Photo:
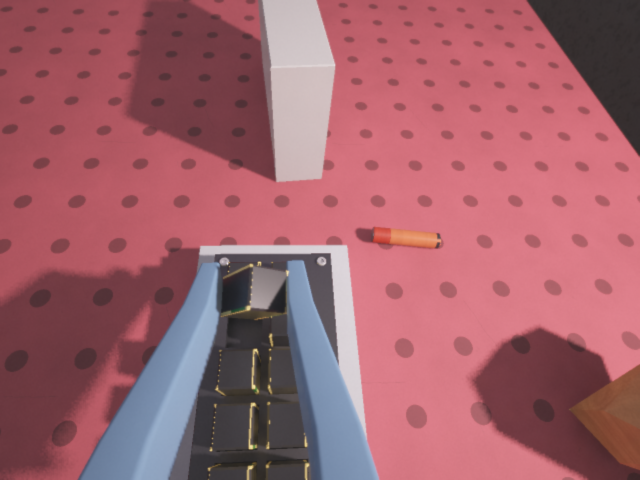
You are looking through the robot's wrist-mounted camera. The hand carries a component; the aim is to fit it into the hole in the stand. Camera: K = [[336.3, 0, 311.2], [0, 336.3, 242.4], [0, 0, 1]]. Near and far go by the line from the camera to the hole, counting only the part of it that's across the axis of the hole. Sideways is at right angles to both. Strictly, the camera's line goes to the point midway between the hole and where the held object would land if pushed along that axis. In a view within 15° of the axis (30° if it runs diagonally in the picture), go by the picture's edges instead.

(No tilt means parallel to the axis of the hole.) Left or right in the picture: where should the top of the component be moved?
Left

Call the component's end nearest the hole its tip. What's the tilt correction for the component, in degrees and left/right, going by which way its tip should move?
24° right

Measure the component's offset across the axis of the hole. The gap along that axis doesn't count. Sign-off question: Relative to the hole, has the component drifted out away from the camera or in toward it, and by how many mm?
Out away from the camera, 2.3 mm

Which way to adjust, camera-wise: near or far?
Near.

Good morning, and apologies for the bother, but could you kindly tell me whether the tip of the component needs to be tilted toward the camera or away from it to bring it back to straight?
Toward

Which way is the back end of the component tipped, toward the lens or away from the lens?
Toward the lens

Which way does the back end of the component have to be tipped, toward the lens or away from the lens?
Away from the lens

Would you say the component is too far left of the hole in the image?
No

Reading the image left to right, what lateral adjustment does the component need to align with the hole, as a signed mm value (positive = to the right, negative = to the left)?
-2.4 mm
